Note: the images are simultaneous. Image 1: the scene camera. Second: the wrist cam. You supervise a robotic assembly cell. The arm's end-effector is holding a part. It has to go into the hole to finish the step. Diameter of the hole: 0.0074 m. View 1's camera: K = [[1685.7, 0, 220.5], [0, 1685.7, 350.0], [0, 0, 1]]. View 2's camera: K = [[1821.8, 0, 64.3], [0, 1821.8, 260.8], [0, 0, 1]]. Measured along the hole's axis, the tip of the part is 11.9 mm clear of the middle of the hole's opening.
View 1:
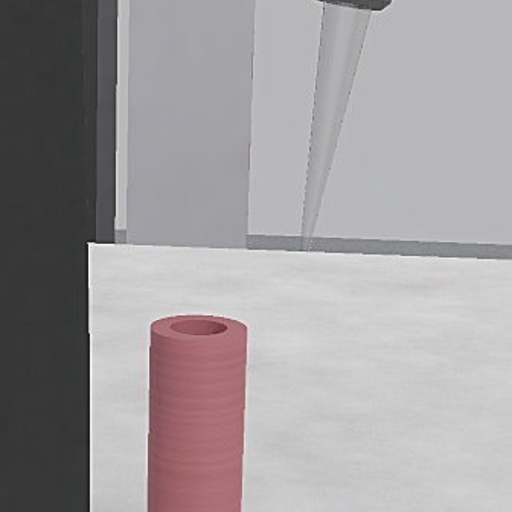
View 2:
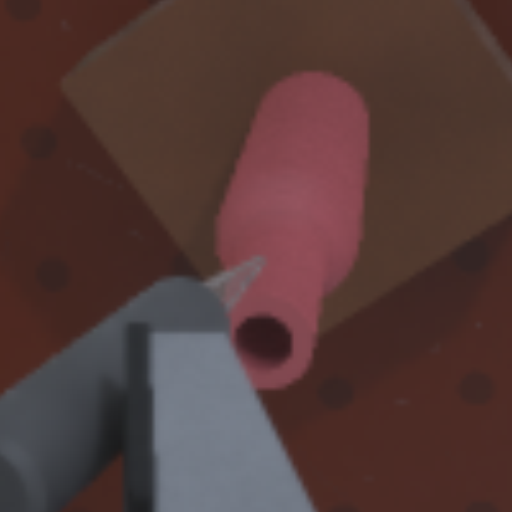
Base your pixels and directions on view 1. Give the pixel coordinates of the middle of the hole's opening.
(198, 327)
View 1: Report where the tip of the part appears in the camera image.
(304, 250)
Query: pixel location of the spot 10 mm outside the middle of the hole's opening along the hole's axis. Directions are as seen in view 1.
(200, 250)
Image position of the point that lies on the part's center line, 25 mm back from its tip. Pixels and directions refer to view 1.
(340, 44)
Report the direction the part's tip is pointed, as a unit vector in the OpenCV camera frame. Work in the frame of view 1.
[-0.17, 0.98, 0.14]
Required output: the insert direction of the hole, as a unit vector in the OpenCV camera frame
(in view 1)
[-0.03, 0.96, 0.28]
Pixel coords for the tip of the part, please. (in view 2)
(261, 259)
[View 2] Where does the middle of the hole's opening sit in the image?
(262, 342)
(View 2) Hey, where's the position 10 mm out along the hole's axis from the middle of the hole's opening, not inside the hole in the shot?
(256, 371)
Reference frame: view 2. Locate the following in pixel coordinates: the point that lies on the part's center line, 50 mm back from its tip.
(118, 379)
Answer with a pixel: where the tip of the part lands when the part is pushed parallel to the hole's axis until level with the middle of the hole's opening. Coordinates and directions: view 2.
(269, 231)
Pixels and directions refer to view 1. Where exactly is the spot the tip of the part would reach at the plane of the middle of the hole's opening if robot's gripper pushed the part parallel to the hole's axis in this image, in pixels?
(300, 344)
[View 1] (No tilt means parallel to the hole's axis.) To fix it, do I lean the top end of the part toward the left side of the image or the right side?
Left side
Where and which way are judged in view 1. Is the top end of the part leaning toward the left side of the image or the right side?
Right side
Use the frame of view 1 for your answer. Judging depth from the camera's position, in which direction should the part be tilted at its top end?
Toward the camera's position
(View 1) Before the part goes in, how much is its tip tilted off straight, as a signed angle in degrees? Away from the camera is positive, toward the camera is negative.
-8°
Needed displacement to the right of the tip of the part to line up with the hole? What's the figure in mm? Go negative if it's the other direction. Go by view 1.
-12.7
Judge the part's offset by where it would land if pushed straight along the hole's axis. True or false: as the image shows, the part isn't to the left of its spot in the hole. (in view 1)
True
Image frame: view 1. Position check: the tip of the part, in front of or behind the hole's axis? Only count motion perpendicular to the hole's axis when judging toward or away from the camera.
in front
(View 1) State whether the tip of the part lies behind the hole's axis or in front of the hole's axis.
in front
